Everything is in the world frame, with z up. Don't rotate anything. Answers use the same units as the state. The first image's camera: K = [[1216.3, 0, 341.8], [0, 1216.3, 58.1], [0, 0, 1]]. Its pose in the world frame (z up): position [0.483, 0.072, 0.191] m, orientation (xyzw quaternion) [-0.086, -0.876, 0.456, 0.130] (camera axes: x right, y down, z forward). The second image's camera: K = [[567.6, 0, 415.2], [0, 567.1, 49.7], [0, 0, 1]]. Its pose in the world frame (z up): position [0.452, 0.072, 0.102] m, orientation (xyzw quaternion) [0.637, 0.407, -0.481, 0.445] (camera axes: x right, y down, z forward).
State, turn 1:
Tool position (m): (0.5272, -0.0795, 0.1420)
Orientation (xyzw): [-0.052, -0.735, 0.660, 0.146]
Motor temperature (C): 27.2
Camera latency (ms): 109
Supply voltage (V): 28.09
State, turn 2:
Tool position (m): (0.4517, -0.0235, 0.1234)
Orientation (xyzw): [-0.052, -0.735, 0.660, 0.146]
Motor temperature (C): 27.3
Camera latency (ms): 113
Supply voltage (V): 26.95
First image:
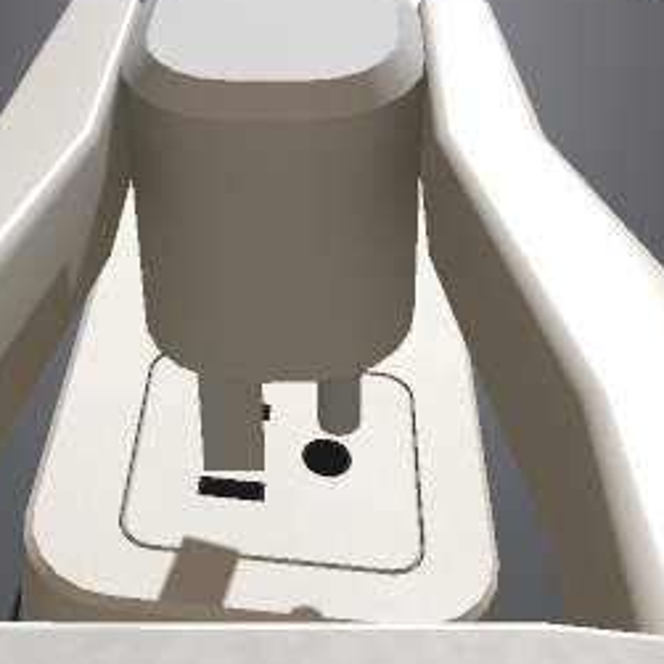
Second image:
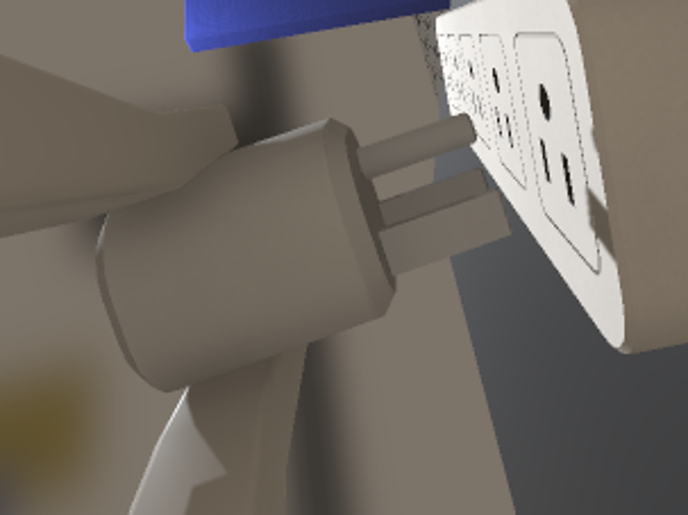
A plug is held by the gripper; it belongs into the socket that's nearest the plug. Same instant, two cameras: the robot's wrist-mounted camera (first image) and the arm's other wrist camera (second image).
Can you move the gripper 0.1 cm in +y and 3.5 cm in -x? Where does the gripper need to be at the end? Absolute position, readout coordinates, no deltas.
(0.4167, -0.0225, 0.1234)
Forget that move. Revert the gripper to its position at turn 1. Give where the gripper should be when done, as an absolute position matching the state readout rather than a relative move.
(0.5272, -0.0795, 0.1420)
